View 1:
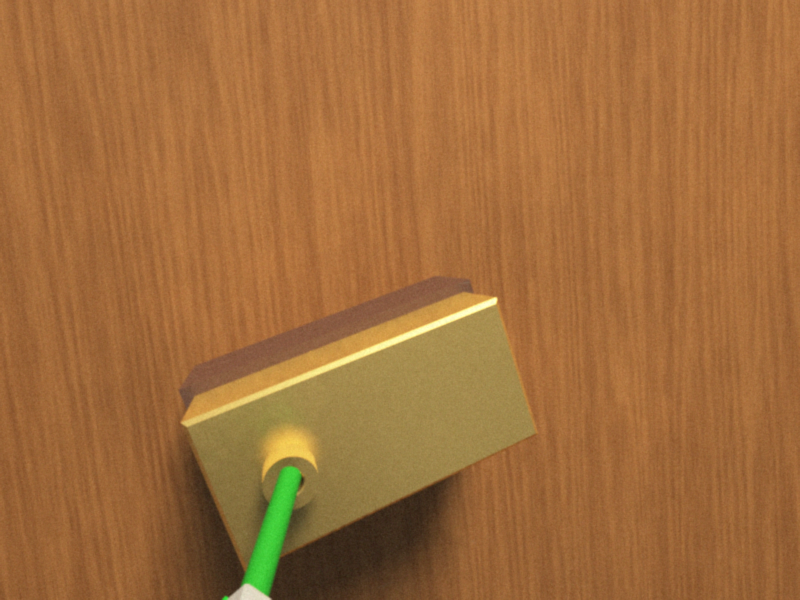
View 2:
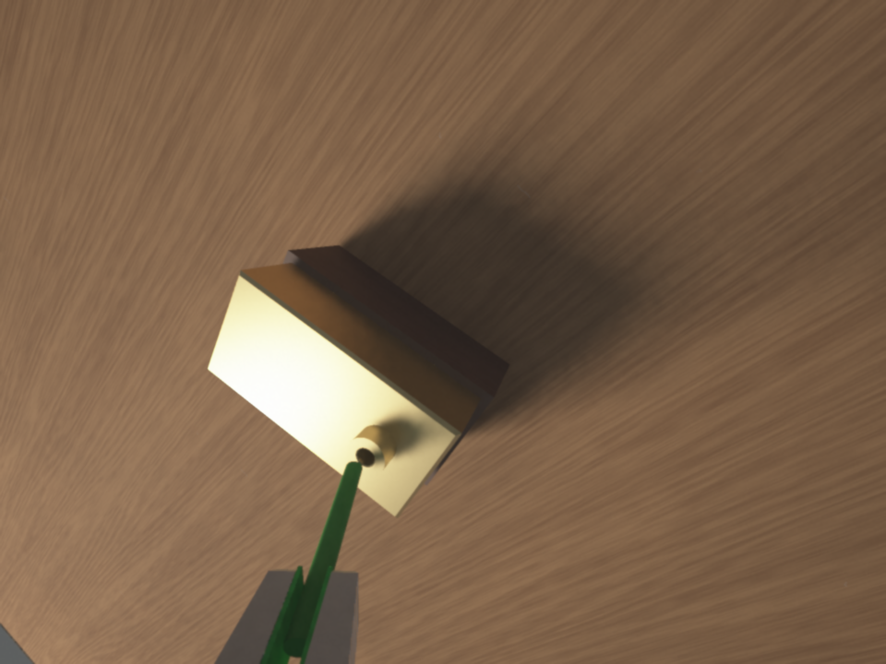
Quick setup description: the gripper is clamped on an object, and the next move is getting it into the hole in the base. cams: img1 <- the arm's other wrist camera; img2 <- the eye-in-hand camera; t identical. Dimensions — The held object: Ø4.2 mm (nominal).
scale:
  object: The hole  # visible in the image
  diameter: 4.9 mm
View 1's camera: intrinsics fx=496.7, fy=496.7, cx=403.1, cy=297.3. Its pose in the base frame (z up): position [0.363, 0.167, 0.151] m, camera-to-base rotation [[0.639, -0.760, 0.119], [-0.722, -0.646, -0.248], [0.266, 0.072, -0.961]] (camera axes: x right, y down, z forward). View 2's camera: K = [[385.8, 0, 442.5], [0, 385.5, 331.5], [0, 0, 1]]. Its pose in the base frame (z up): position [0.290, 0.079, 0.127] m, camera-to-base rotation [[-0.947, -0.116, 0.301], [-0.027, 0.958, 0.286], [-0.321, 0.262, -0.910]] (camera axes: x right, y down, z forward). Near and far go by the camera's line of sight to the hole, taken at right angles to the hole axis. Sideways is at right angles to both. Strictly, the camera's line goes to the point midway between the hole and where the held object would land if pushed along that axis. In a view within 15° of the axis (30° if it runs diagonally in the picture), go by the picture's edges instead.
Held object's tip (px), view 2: [354, 468]
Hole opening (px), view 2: [365, 457]
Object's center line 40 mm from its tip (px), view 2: [298, 646]
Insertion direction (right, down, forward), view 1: [-0.27, -0.07, 0.96]
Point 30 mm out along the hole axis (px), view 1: [301, 578]
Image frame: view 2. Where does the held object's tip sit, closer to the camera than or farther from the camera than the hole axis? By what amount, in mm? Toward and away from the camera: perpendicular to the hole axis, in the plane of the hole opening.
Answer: Farther, 2.6 mm
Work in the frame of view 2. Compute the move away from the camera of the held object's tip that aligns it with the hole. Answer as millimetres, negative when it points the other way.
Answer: -2.6
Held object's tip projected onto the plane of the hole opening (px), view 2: [359, 462]
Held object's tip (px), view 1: [290, 475]
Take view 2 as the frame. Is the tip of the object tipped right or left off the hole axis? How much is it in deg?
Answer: Left, 16.5 degrees
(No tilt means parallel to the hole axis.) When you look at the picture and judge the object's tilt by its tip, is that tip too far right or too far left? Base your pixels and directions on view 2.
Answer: The tip is too far left.
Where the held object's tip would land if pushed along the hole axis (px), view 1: [289, 470]
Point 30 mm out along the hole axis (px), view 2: [279, 553]
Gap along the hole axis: 2.4 mm
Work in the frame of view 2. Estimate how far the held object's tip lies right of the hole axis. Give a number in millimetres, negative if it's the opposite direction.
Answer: -0.3
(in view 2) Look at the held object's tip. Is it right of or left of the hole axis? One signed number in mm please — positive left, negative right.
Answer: 0.3
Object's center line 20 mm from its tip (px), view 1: [263, 561]
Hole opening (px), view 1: [291, 483]
